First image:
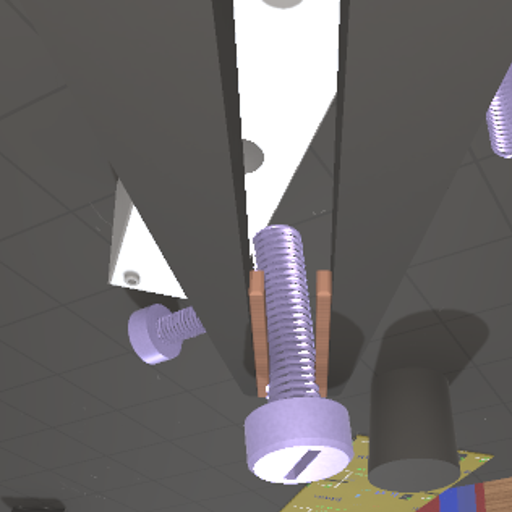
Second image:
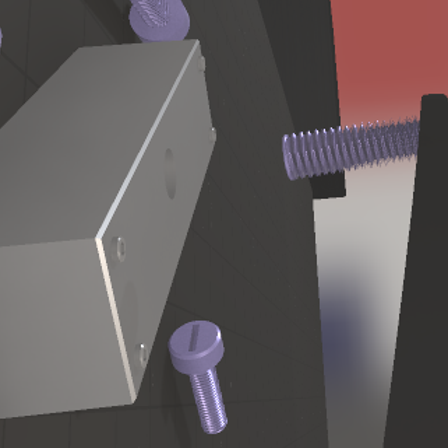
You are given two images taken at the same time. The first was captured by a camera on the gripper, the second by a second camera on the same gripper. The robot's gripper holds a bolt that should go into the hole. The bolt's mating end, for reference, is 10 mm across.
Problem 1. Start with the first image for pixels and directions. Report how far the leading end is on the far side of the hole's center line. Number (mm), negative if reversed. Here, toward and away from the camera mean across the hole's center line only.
-7.2

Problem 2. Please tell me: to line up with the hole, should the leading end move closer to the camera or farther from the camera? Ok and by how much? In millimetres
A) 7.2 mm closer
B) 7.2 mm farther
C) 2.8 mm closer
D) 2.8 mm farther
B

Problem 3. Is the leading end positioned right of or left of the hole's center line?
Right

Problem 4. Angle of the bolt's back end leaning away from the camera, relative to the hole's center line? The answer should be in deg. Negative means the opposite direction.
-0.6

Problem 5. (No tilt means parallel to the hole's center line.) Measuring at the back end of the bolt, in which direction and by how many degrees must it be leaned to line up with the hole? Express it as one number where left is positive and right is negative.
+5.7°

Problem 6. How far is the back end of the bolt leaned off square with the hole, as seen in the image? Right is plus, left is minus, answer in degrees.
5.7°
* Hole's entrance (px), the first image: (238, 156)
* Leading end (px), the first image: (276, 239)
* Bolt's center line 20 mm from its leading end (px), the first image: (285, 325)
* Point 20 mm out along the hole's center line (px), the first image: (236, 233)
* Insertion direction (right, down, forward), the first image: [0.00, -0.93, 0.36]
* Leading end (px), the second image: (287, 157)
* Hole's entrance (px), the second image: (170, 173)
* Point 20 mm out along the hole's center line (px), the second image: (262, 165)
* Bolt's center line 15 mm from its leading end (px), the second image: (358, 146)
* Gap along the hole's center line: 26.4 mm
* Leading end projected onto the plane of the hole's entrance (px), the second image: (157, 168)
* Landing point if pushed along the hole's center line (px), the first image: (277, 134)

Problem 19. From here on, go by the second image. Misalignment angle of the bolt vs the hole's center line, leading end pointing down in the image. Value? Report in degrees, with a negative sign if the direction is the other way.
3.8

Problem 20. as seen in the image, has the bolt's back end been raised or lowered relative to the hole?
it's been raised.
